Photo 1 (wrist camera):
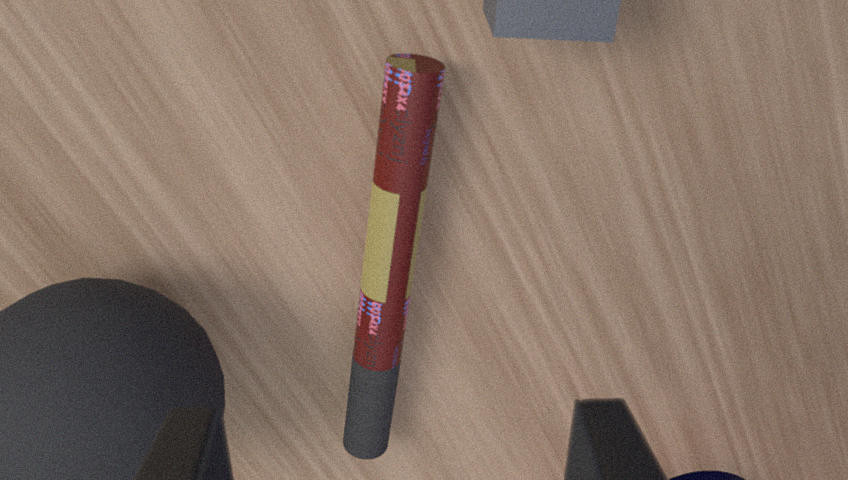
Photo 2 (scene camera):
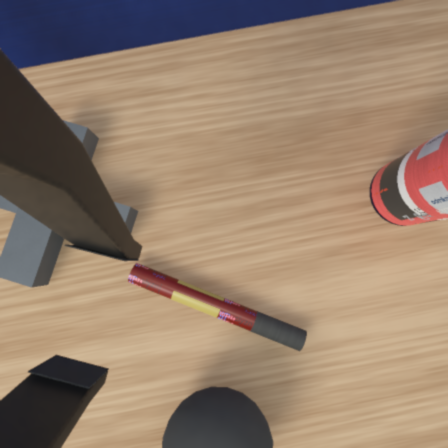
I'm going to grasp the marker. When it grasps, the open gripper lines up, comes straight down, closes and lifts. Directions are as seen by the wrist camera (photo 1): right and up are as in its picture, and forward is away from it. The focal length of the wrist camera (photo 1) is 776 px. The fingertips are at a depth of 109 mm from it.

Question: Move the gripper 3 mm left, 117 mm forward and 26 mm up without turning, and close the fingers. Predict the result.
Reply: The fingers miss it, and close on air.

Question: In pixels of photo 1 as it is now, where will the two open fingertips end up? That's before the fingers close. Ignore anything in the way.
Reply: (320, 262) and (482, 260)

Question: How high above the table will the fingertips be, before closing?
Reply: 19 mm

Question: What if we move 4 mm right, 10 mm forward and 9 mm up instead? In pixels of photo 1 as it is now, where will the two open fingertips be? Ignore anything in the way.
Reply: (275, 388) and (580, 382)

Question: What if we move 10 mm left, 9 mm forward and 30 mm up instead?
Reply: (180, 253) and (489, 249)

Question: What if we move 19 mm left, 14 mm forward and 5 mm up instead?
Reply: (134, 409) and (430, 403)

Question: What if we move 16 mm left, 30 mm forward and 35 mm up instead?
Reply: (182, 223) and (445, 220)

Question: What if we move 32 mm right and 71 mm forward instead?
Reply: (446, 378) and (646, 374)
